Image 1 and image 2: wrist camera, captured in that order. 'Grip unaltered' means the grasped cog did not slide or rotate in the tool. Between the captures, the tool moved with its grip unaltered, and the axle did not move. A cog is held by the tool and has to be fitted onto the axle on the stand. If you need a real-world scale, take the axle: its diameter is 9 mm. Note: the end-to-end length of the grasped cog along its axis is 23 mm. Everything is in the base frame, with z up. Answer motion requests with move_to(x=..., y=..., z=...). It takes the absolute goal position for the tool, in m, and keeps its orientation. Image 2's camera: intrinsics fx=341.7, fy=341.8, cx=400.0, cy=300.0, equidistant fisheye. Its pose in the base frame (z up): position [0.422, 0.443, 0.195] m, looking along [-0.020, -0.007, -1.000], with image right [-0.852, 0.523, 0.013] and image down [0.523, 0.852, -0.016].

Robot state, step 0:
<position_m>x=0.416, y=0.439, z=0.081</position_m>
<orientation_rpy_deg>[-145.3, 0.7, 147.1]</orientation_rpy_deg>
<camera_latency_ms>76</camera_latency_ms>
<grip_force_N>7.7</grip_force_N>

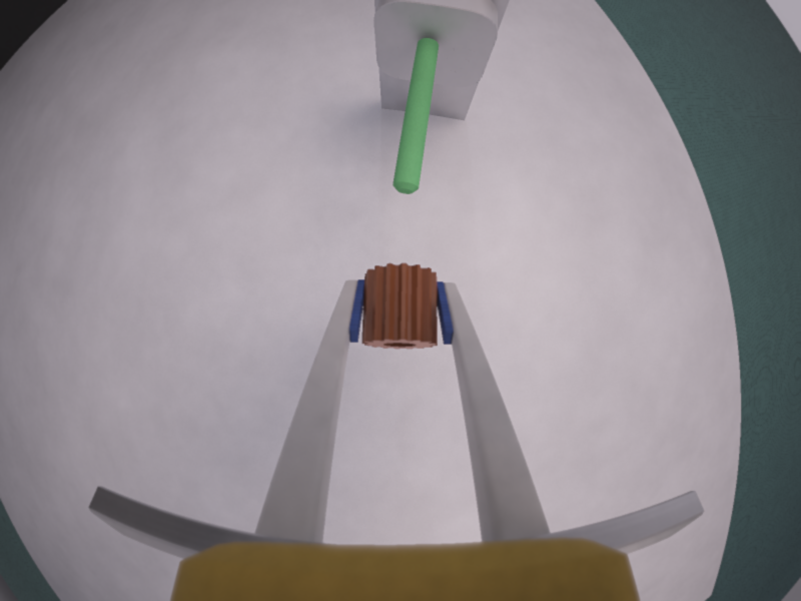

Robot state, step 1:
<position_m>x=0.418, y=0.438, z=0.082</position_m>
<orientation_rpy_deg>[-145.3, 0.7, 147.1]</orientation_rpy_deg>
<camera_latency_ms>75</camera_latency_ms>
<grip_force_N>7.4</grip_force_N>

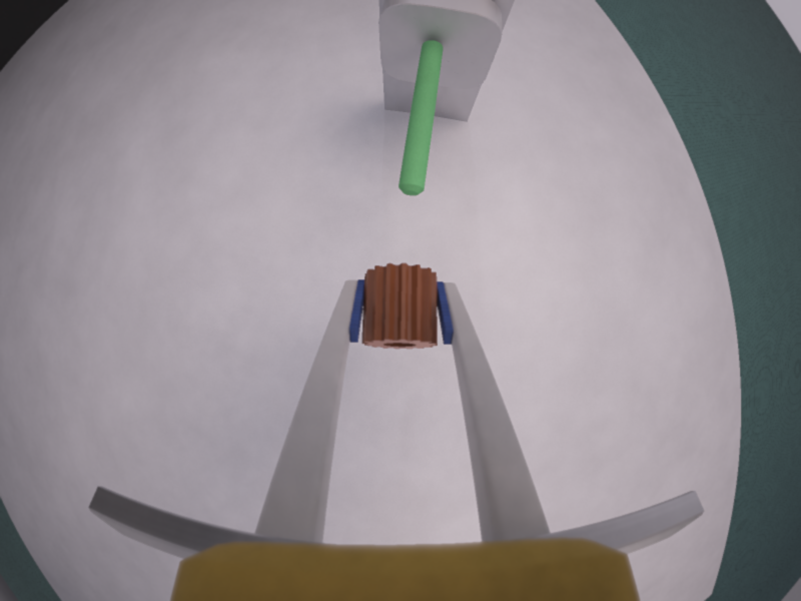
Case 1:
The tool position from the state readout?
x=0.418, y=0.438, z=0.082

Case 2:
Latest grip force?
7.4 N

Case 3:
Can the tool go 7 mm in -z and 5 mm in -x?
move_to(x=0.413, y=0.438, z=0.075)
